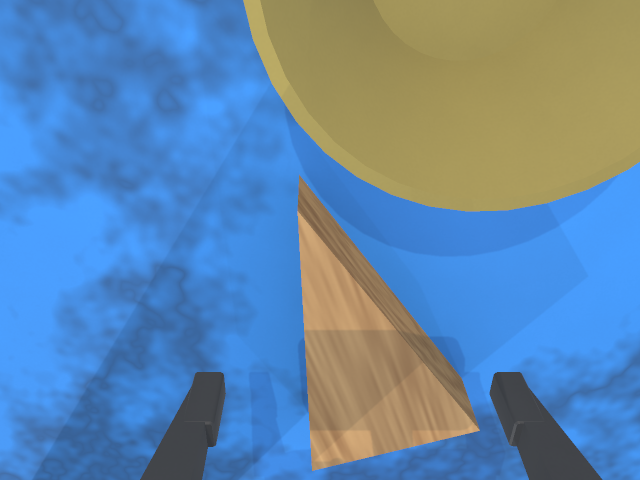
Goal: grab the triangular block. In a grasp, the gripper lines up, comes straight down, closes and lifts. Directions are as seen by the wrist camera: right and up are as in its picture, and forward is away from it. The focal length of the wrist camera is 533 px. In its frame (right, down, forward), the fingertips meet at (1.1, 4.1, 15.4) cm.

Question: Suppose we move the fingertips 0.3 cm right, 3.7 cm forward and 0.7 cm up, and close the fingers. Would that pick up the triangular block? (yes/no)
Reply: yes
